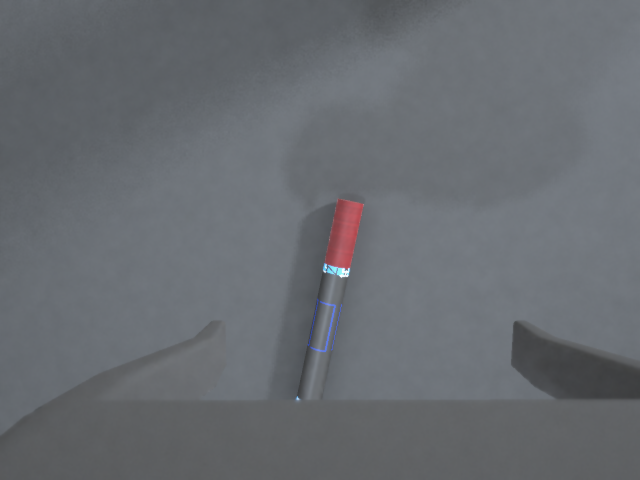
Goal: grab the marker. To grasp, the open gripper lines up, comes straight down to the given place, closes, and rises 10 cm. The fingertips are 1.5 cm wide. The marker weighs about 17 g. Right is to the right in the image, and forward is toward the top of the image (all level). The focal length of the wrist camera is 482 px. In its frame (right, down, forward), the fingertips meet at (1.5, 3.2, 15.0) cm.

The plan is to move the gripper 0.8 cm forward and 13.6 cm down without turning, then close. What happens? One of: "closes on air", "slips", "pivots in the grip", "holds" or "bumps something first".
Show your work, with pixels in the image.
Open fingertips: (266, 250) and (418, 250)
Their height above the table: 2.0 cm
Way in: clear.
Between the pads: nothing. They close 0.4 cm short of it.
Answer: closes on air

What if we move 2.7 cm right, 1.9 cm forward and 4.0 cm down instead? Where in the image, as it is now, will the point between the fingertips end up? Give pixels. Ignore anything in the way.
(428, 260)

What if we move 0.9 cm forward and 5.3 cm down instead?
(355, 279)

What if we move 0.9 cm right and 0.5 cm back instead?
(398, 359)

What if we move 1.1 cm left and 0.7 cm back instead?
(333, 365)
